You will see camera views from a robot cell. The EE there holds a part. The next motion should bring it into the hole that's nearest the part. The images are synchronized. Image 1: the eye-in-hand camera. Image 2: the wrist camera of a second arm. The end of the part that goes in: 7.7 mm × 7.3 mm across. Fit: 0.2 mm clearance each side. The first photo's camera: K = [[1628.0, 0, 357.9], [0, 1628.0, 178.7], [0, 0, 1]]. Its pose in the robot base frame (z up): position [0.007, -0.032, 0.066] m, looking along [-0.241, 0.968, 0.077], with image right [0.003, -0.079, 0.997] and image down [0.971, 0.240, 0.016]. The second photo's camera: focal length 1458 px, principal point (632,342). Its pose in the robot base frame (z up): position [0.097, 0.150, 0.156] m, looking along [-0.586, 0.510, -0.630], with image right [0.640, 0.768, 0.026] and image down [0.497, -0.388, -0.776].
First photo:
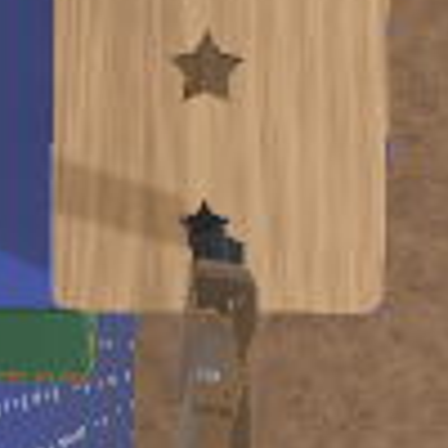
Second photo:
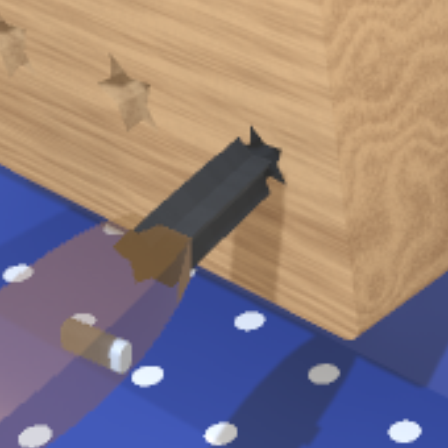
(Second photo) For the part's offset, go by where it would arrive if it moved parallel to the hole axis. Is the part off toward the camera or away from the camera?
toward the camera

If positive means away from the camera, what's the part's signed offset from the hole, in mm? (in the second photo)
-3.1 mm

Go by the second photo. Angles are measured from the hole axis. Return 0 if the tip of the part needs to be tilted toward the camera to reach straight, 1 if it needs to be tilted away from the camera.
0

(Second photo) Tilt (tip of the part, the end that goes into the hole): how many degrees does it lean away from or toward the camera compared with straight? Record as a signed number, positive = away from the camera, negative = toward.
12.2°

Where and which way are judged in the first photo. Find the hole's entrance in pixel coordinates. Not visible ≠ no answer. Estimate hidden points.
(204,227)

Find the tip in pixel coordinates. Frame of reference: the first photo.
(216,245)

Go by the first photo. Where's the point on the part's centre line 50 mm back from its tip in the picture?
(214,378)

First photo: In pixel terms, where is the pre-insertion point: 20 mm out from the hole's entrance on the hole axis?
(201,235)

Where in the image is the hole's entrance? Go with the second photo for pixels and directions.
(263,158)

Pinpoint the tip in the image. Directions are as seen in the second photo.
(247,166)

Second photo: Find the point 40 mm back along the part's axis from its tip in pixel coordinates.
(28,368)

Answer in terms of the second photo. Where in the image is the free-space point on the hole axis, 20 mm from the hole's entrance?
(132,233)

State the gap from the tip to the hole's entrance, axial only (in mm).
4.5 mm

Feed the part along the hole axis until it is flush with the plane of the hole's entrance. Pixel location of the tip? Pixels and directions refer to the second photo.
(275,150)

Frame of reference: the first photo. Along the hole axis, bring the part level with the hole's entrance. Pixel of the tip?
(216,243)

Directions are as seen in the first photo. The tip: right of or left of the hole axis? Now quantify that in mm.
right, 1.9 mm
